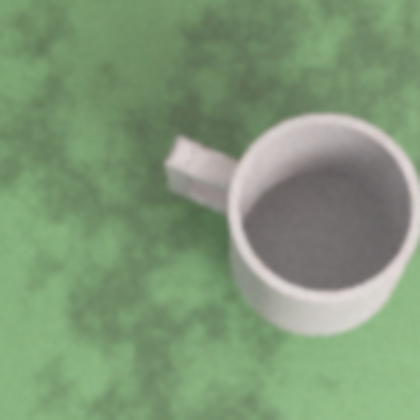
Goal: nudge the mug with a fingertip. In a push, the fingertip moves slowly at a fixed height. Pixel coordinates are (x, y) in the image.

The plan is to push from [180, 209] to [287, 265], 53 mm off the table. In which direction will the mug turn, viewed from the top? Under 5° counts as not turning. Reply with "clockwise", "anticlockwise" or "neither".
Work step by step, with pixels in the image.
In the image, it goes mostly right.
The center of mass is at [305, 226]. Projected to the push's height, it's at [307, 214].
The push's line passes below the center of mass.
Pushing right, below the center of mass, turns it counterclockwise.
Answer: anticlockwise
